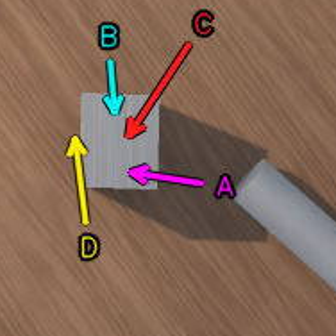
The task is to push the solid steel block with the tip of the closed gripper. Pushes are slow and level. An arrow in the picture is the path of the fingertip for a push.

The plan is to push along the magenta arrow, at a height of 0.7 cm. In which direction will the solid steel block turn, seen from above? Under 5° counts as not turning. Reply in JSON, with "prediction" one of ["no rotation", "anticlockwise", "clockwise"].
{"prediction": "clockwise"}
